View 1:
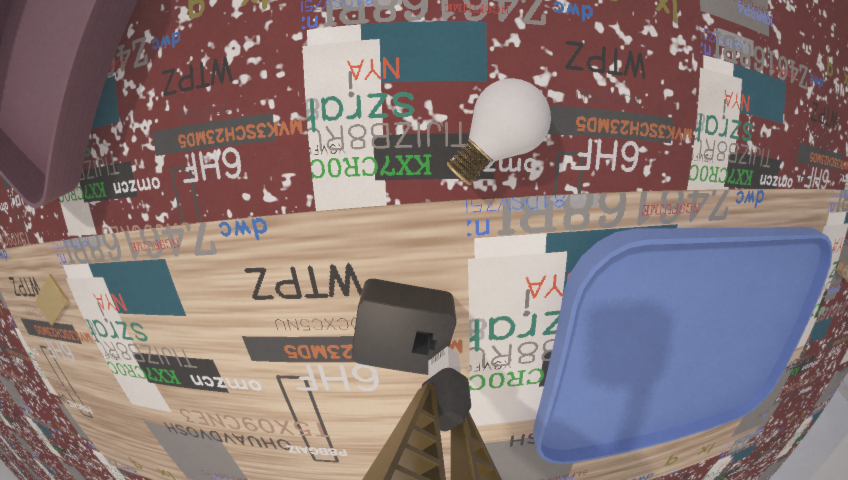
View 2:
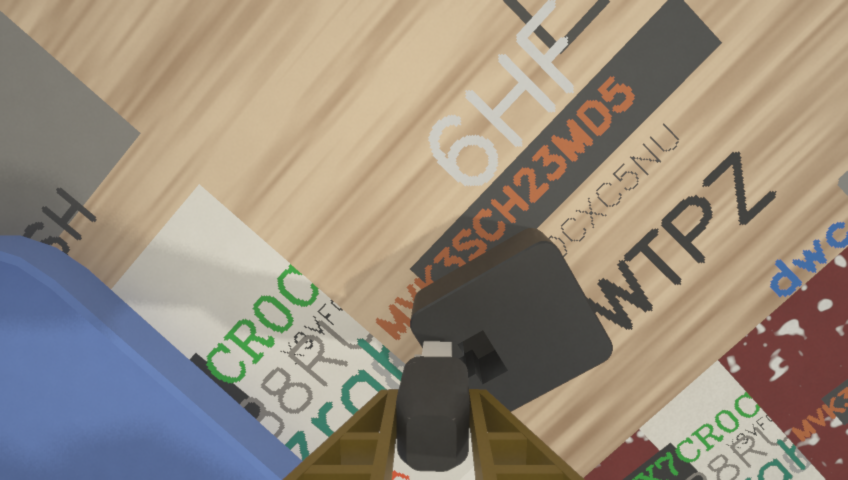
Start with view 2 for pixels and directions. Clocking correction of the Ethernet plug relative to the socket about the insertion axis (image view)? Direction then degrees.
CCW 31 deg

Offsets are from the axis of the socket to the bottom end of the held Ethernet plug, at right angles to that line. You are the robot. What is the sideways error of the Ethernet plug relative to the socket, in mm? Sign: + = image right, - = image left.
-10.9 mm

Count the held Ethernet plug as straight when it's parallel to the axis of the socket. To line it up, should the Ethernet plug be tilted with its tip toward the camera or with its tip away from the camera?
Tilt it 2° with its tip toward the camera.

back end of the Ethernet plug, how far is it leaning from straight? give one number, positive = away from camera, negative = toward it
-2°
